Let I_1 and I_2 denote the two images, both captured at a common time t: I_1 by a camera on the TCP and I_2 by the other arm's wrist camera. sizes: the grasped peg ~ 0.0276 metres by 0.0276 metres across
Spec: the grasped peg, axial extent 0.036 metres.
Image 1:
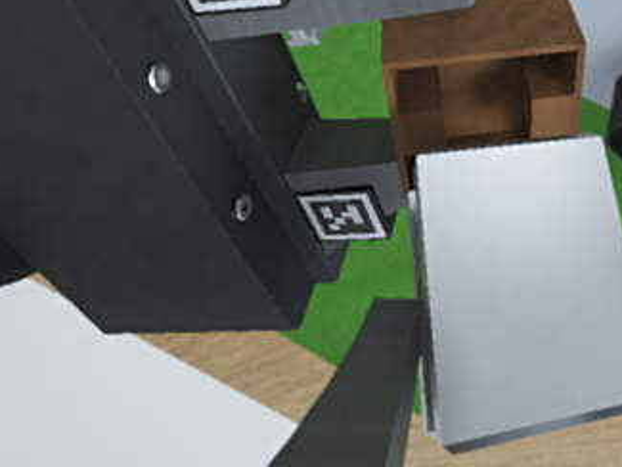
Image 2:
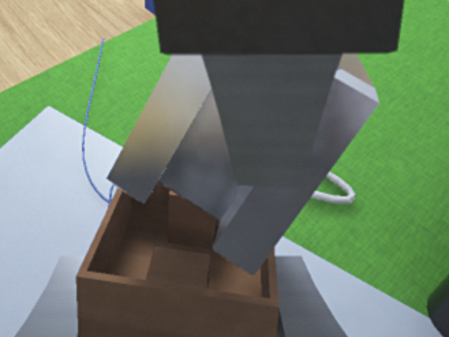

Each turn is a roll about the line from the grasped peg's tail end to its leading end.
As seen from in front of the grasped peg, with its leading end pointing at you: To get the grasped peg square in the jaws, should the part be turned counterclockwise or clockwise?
Clockwise

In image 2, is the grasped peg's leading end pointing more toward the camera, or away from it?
Away

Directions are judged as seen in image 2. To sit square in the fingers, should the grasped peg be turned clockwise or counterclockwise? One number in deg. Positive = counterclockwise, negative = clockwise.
13
